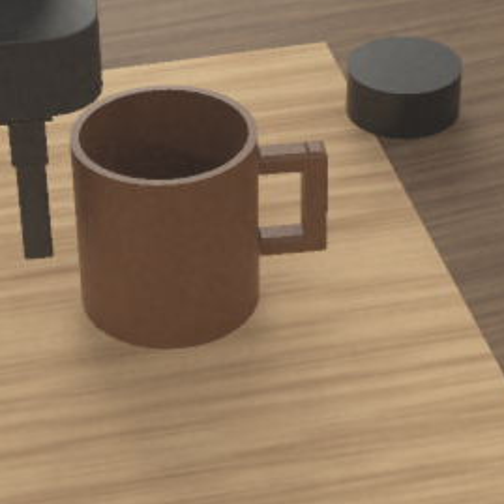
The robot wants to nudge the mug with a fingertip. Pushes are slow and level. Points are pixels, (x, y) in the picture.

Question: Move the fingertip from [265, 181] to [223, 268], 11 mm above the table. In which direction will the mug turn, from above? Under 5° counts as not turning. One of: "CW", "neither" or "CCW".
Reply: CW
